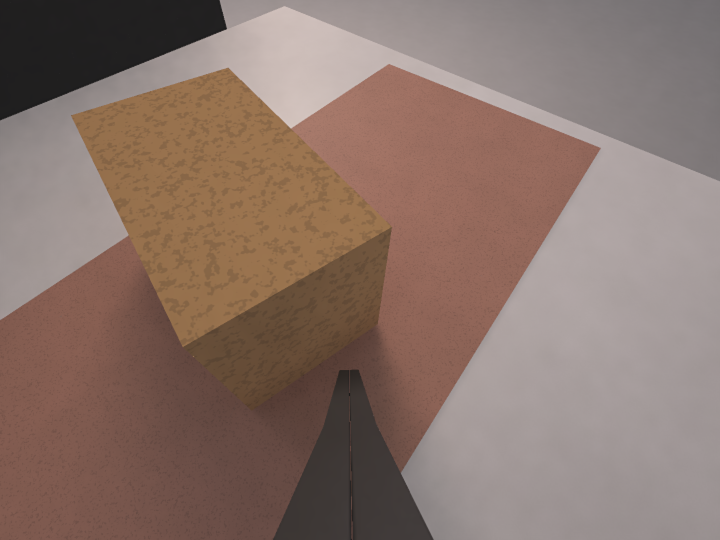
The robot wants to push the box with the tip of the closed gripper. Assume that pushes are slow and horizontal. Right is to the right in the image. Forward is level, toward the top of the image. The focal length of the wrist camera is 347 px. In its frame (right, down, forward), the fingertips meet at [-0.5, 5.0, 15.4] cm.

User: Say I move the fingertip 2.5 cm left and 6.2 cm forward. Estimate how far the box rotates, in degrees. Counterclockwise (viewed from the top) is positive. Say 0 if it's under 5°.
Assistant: 8

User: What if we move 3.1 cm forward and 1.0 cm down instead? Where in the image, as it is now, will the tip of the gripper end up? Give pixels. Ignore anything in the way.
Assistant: [350, 327]

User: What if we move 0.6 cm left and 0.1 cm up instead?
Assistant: [335, 382]
